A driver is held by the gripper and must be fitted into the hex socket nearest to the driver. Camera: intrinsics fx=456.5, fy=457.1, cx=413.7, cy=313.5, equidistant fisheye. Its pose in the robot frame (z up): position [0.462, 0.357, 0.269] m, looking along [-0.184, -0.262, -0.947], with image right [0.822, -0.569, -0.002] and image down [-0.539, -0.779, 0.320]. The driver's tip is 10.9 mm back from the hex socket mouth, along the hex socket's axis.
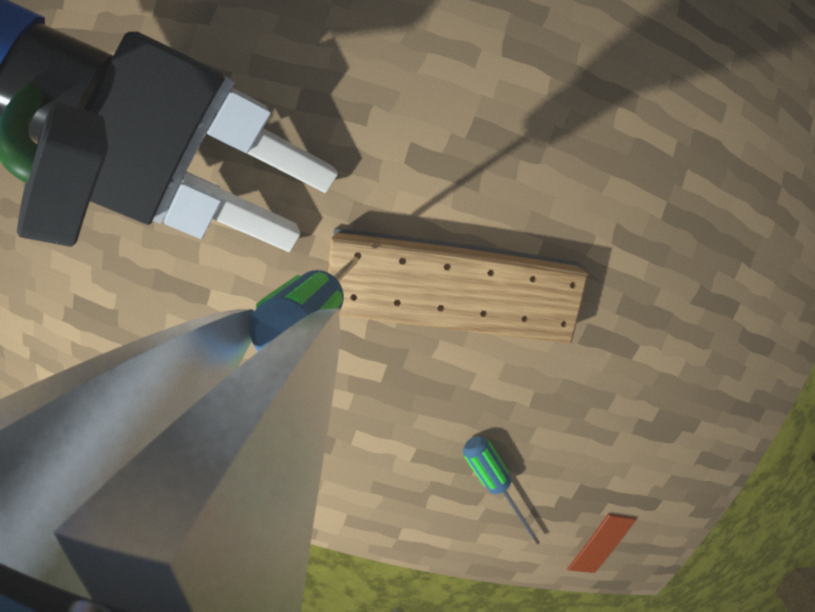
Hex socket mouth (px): (357, 255)
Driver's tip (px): (355, 260)
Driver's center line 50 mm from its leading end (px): (335, 279)
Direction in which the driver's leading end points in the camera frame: [0.04, -0.27, 0.96]
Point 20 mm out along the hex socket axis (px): (353, 263)
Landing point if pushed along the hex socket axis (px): (358, 255)

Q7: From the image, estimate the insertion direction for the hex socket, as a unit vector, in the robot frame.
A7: [0.00, 0.00, -1.00]

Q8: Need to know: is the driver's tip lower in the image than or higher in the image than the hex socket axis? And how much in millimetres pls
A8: Lower, 0.1 mm

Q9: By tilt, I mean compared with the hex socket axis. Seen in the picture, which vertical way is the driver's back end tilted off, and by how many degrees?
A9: Up, 3°

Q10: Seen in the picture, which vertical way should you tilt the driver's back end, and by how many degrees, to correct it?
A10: Down, 3°

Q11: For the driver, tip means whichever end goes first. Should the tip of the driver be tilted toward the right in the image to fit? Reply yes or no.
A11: no

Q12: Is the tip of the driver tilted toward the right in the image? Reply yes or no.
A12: yes

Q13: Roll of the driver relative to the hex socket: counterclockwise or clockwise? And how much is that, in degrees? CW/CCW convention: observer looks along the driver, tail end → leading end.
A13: Can't tell exactly from this view: probably between 19° clockwise and 17° counterclockwise. A closer look or another angle would help.

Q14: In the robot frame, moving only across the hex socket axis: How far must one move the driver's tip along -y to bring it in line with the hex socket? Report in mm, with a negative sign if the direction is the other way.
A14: -0.2
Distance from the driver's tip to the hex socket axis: 0.3 mm
